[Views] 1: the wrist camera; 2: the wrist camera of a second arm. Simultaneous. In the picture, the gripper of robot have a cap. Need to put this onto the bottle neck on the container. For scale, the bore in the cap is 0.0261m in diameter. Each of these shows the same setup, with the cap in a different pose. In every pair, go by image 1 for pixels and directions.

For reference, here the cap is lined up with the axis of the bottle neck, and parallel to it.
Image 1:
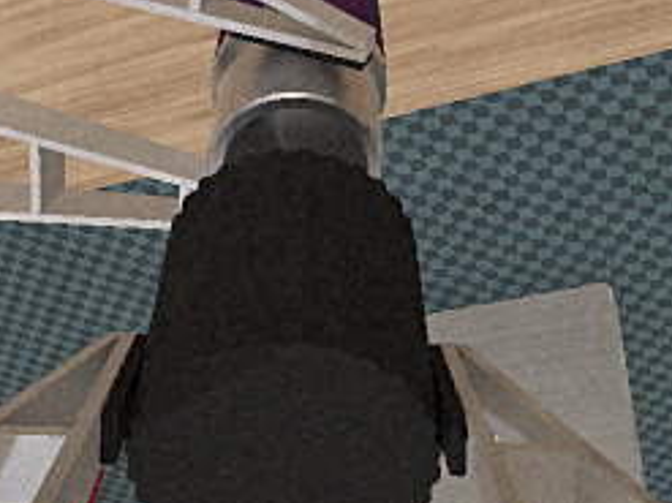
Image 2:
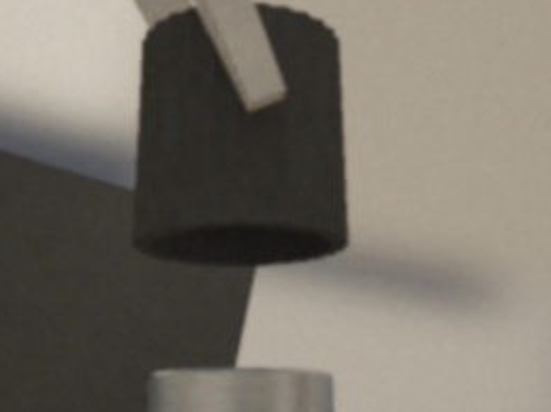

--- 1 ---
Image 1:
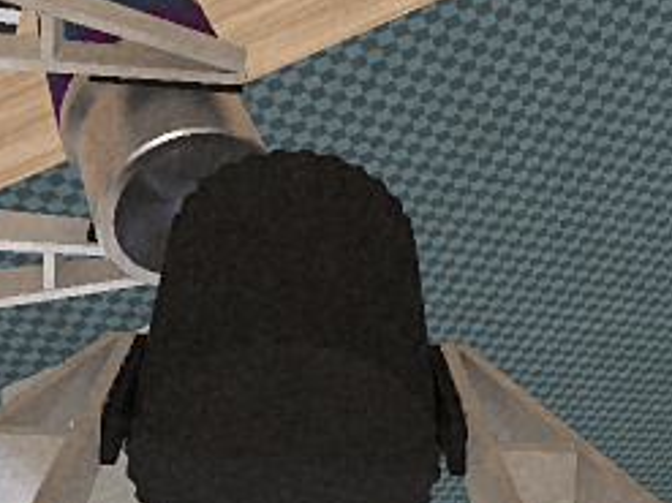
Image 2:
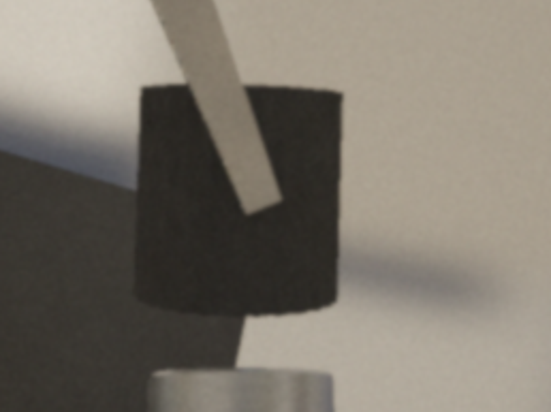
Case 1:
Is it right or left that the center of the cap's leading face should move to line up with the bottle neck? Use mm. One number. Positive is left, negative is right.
+10
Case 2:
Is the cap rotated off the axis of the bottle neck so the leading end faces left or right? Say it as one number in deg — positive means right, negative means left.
+19
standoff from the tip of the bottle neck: 12 mm
